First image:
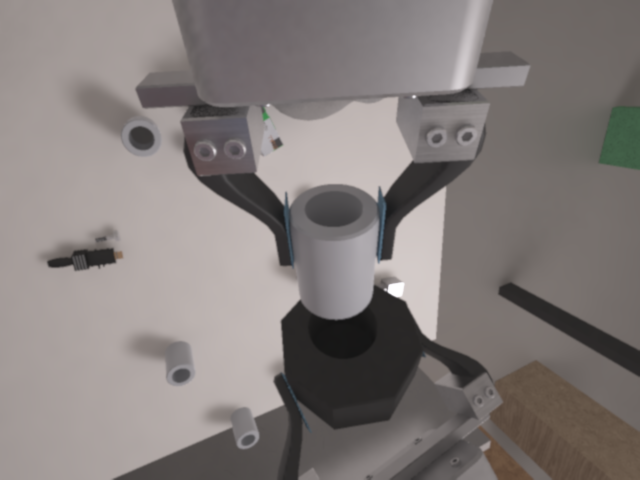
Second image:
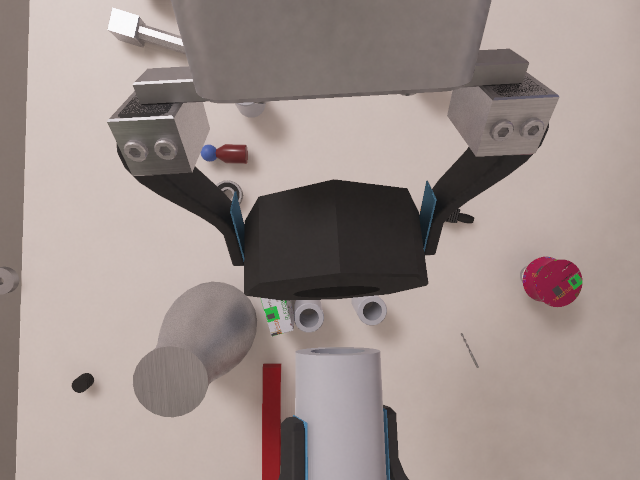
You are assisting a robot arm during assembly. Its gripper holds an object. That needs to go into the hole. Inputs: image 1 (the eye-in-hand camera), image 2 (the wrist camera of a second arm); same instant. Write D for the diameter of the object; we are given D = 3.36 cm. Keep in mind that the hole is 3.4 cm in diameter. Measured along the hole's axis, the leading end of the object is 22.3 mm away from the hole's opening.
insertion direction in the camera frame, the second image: [-0.05, -0.96, 0.26]
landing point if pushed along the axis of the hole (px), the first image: (336, 314)
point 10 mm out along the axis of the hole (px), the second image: (338, 318)
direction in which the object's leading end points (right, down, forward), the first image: [0.04, 0.73, 0.68]
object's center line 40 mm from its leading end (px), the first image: (334, 220)
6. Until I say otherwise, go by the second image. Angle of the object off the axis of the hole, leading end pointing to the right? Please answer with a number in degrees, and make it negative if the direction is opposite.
2.5
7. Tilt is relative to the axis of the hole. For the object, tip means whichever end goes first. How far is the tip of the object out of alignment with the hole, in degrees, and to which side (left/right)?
2.5 degrees, right
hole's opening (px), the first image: (342, 325)
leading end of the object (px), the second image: (337, 350)
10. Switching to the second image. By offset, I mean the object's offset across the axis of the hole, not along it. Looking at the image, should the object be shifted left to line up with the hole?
No
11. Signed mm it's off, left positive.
1.2 mm
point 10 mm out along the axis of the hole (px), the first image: (342, 314)
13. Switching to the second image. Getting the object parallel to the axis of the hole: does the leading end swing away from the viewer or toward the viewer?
away
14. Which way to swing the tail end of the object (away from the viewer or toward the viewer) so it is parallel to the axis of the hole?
toward
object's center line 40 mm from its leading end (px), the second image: (340, 462)
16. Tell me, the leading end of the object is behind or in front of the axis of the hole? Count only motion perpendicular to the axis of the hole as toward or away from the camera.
behind
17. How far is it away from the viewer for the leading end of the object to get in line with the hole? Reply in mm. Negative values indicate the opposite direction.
-7.1
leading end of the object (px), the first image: (335, 288)
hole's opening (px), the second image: (336, 292)
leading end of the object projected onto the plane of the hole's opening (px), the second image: (333, 294)
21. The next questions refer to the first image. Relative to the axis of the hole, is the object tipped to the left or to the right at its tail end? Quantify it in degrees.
right, 0.4°
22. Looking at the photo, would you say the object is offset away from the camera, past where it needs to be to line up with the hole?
Yes
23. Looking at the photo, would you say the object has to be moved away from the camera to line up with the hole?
No
